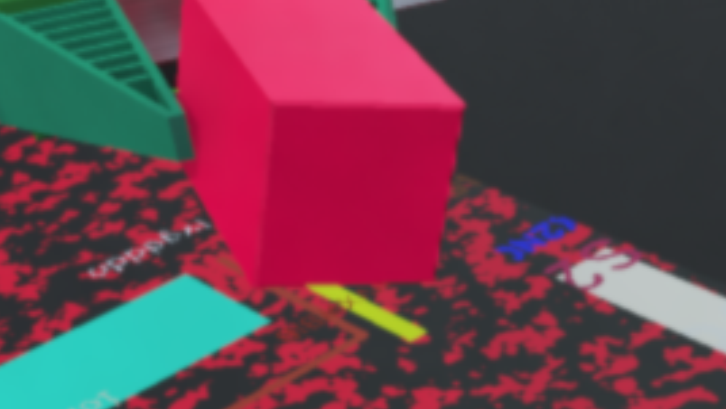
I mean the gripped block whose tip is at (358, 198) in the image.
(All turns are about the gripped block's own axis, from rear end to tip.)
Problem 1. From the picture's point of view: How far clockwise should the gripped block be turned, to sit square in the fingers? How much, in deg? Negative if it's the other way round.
-15
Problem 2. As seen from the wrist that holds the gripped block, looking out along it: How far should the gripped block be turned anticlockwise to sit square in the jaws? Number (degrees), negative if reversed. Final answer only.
-15
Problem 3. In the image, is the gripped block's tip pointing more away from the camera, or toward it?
toward
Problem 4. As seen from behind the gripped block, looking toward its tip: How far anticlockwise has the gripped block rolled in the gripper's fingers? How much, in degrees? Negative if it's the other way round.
15
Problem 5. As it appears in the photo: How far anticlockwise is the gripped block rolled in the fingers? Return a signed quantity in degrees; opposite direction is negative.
-15
